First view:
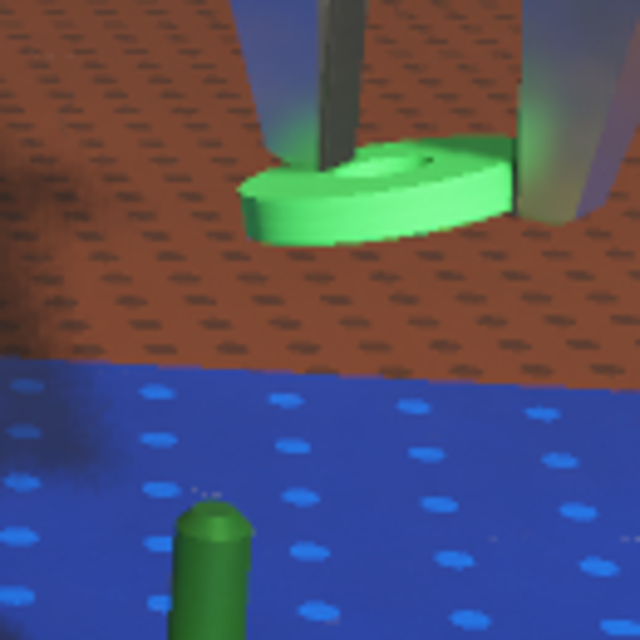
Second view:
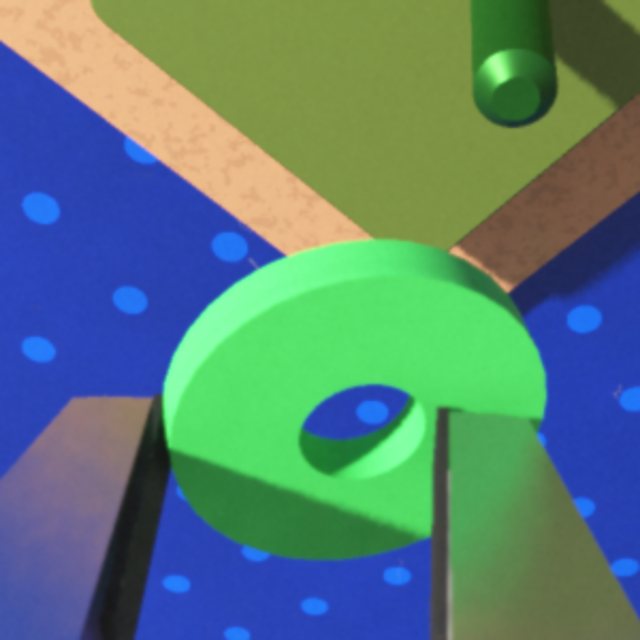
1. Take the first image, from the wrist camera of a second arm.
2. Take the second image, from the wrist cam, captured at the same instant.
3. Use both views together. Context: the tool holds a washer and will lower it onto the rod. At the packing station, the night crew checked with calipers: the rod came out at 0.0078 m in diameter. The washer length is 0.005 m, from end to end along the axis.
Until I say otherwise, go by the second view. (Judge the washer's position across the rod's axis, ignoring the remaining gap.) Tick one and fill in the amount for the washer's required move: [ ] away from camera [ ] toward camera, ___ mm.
Toward camera, 6.9 mm
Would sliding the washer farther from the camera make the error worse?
Yes
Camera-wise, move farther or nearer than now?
Nearer
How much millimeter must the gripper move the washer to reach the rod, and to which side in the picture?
13.5 mm to the right
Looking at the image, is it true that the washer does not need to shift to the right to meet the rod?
No
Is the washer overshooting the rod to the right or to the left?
left
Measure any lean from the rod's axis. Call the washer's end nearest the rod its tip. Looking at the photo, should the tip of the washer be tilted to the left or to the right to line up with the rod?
To the right.
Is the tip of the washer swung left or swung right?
It's swung left.
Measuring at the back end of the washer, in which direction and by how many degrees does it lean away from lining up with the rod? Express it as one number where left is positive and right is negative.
-15°
